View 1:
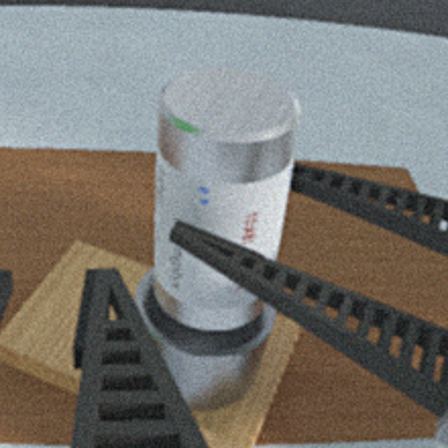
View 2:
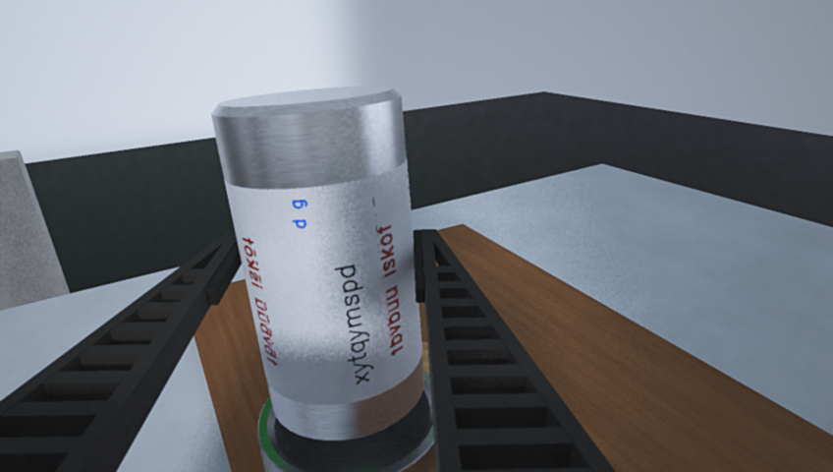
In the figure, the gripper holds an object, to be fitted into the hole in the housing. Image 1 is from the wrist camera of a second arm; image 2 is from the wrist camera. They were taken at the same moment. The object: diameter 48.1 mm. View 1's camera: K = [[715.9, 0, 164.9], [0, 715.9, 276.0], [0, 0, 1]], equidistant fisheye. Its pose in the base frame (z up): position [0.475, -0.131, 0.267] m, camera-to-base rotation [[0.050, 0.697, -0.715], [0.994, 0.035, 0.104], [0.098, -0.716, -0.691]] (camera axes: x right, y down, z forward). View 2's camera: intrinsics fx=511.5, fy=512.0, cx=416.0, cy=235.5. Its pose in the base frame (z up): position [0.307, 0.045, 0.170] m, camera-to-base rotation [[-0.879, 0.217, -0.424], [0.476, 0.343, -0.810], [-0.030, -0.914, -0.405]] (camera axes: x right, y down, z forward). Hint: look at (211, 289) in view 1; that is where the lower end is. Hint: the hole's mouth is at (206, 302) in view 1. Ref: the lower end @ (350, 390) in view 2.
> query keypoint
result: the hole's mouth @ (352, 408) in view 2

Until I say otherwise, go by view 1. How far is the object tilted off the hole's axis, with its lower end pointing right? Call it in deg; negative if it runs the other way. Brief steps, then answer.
Lower end at (211, 289)
50 mm back along its center line: (220, 195)
If it were straight, that would be at (230, 194)
The difference has a component of 9.3 px left
At about 2.7 px/mm, that's 9.3 / 2.7 = 3.4 mm
Its rear end leans asin(3.4 / 50) = 4° that way, so its lower end points right
Answer: 4
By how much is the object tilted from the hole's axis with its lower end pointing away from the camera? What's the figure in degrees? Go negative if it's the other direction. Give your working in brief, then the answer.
If it were straight, the object would be seen about 46° from end-on
It's seen about 44° from end-on
Its rear end leans 46 - 44 = 2° towards the camera, so its lower end points away from the camera
Answer: 2
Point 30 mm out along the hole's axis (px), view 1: (216, 250)
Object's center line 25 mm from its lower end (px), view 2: (340, 322)
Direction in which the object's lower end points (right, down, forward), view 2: [0.07, 0.93, 0.35]
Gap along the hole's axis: 8.2 mm
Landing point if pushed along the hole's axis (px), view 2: (352, 410)
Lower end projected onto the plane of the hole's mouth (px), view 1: (208, 303)
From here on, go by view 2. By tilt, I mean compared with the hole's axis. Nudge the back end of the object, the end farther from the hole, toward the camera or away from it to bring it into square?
Toward the camera
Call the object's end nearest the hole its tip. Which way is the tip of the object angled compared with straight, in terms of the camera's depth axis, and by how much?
Toward the camera, 4°
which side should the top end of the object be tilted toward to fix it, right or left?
right
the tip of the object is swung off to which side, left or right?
right
